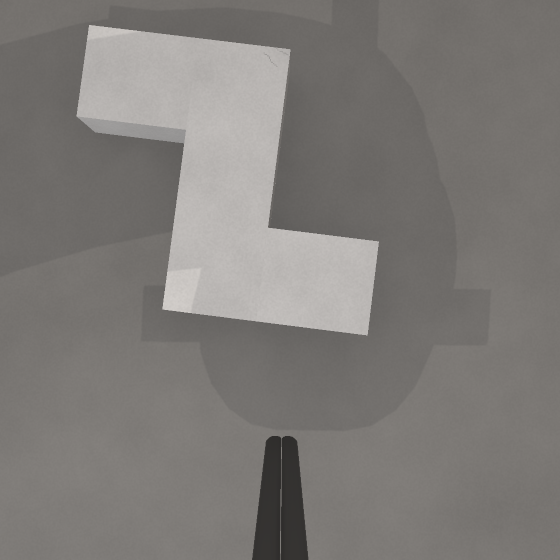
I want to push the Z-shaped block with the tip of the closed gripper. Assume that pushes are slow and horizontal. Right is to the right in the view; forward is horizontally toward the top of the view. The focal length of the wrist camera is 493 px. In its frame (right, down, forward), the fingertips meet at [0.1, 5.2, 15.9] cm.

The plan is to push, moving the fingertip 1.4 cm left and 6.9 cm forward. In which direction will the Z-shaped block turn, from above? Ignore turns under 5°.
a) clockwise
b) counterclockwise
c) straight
c

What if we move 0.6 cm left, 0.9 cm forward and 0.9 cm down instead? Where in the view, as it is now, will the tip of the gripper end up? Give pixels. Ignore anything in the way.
[265, 407]
